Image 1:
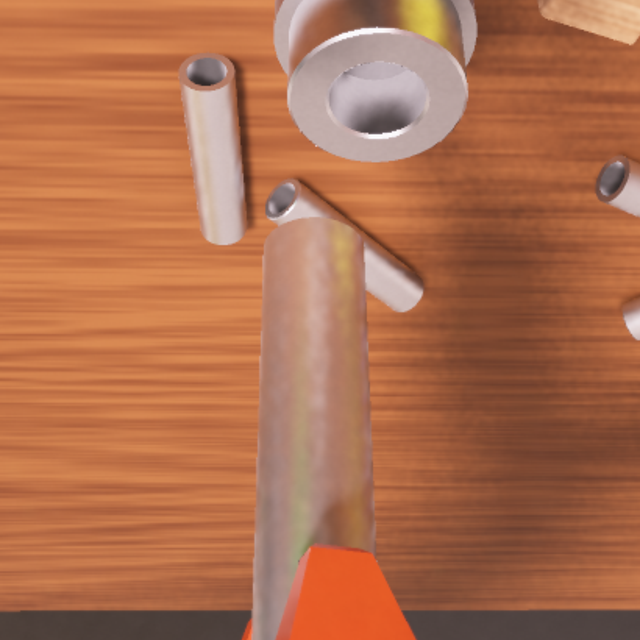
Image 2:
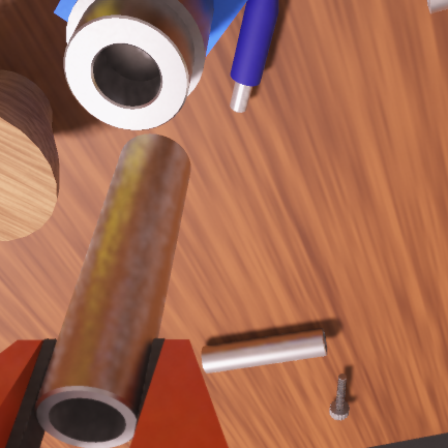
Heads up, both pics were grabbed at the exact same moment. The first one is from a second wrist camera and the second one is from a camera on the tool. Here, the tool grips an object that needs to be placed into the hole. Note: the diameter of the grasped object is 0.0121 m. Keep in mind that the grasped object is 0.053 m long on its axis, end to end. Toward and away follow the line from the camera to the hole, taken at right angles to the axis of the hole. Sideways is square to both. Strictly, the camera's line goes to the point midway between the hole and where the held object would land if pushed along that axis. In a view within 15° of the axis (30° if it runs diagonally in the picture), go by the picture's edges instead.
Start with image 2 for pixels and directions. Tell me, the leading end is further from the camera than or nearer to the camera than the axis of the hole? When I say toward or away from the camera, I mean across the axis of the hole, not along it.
Further

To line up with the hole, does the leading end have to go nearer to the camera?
Yes

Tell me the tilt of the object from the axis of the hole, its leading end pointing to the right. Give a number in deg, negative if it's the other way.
+0.7

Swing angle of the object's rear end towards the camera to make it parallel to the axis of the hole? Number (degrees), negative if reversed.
-0.1

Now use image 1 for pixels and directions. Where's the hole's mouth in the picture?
(377, 102)

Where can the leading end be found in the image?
(314, 249)

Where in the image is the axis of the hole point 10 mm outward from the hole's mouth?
(379, 160)

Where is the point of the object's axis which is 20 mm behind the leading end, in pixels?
(314, 394)

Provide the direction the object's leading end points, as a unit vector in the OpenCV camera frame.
[-0.02, -0.83, 0.56]

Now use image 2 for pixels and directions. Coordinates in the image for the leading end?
(155, 164)

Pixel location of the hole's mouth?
(126, 77)

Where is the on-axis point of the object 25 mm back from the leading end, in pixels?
(130, 260)

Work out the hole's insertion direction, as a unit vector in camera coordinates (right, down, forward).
[-0.02, -0.70, 0.72]

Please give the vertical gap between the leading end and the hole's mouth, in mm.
19.9

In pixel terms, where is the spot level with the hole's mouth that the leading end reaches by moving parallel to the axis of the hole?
(169, 106)

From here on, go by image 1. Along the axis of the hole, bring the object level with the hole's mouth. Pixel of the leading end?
(315, 129)
